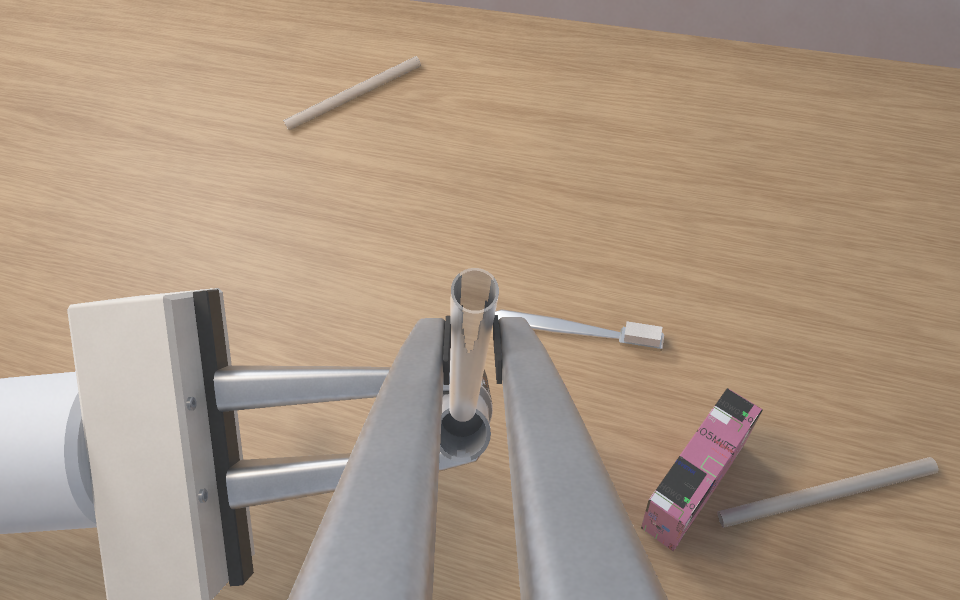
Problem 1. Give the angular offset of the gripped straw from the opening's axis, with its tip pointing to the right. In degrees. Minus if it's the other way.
-1.1
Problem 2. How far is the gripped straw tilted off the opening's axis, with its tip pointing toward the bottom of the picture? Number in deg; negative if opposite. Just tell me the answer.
21.8
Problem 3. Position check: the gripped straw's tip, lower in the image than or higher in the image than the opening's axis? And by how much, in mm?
Higher, 11 mm
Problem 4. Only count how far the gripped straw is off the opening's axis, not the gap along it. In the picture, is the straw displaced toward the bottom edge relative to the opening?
No
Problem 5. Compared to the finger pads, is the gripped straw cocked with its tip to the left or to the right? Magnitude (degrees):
Left, 1.8 degrees
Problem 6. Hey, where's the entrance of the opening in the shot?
[462, 433]
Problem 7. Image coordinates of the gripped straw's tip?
[462, 408]
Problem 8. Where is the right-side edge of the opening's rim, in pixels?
[486, 433]
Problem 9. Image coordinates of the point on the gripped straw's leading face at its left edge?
[449, 408]
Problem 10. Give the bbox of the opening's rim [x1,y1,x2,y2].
[437, 409, 486, 457]
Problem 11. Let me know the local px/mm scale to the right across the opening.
2.9
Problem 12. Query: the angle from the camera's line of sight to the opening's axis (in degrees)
13.4 degrees
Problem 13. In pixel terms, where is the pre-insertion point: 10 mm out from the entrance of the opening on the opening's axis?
[462, 440]
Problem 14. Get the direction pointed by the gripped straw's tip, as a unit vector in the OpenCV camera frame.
[-0.04, 0.32, 0.95]
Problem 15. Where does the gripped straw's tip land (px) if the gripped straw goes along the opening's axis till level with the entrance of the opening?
[462, 400]
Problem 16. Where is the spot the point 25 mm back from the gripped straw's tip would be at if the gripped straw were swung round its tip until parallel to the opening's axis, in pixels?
[462, 425]
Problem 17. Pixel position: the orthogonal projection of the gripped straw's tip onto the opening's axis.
[462, 443]
